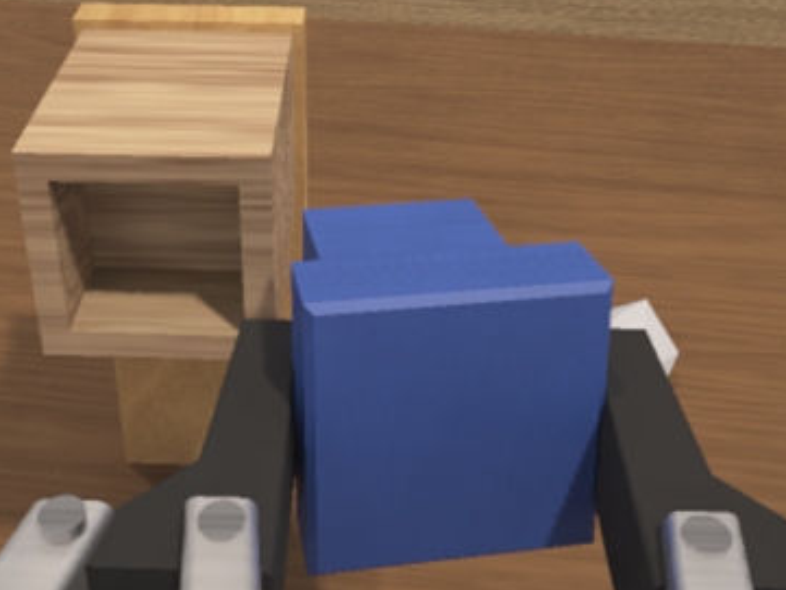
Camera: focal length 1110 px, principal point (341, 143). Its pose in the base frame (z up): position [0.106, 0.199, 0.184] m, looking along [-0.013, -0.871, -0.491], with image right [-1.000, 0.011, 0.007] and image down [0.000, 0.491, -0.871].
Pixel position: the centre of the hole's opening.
(150, 261)
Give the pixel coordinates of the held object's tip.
(387, 283)
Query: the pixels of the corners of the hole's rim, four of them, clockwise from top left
(47, 180), (238, 185), (245, 336), (69, 332)
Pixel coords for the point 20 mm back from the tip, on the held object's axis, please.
(418, 349)
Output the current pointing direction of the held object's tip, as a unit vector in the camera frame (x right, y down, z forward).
[-0.16, -0.30, 0.94]
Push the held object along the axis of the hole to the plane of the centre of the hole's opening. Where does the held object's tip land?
(387, 259)
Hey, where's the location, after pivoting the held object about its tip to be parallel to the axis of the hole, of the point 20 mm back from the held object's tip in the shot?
(387, 376)
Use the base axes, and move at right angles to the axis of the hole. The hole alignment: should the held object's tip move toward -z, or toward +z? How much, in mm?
2 mm -z
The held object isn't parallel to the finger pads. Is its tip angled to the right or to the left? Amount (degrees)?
11° left
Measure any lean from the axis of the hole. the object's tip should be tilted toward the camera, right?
yes
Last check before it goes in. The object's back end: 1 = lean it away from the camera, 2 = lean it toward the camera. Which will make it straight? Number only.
1
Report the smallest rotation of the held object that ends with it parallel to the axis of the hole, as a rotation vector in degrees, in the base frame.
[-12, 1, -11]
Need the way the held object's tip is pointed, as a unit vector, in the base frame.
[0.15, -0.97, -0.20]
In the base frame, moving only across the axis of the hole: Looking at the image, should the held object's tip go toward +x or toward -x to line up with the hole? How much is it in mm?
35 mm +x
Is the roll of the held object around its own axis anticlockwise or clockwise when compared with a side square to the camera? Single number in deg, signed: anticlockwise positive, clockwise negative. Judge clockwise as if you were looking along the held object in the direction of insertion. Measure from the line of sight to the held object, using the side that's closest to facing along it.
-23
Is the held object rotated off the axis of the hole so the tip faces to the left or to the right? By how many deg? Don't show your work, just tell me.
9° left
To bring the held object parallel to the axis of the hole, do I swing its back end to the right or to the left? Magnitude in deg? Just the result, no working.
9° left
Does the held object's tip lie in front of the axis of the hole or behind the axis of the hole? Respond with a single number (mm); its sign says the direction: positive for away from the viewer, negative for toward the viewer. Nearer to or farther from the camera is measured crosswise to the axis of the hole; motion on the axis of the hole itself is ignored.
-7
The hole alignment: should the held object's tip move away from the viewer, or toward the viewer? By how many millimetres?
7 mm away
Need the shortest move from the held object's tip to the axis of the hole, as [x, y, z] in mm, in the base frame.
[35.4, -1.6, -1.5]
